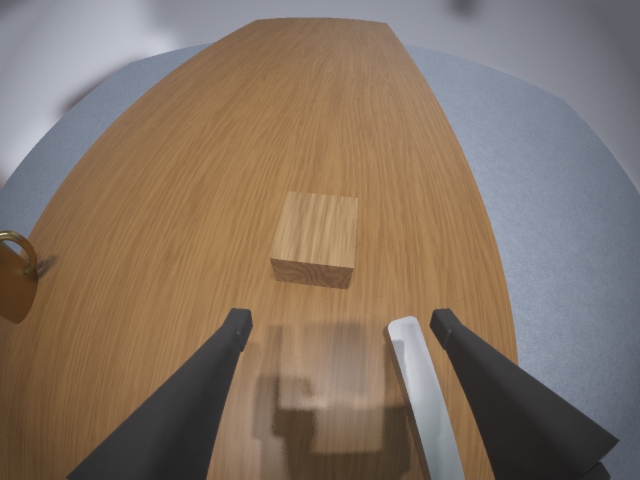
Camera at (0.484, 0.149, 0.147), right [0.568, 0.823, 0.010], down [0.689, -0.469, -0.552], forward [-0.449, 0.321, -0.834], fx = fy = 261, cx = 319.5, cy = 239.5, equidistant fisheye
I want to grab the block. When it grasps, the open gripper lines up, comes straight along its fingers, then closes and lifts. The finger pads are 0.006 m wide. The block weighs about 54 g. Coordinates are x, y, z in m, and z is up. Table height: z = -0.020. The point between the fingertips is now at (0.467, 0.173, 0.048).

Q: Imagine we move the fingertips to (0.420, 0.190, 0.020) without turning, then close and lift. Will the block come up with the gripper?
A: No
